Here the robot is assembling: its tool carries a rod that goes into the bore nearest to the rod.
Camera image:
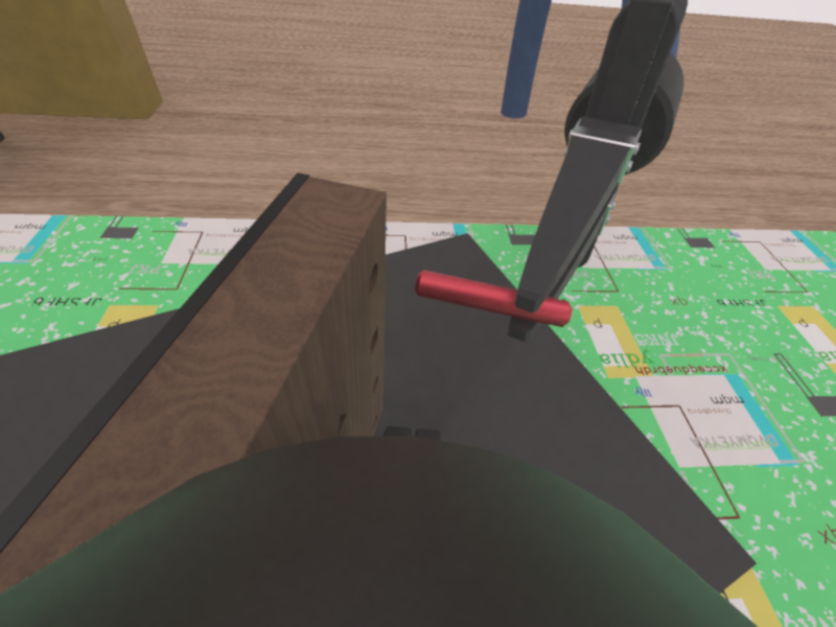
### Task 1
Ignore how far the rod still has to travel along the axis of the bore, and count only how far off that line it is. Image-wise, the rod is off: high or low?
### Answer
High
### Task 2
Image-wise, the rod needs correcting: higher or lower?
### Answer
Lower
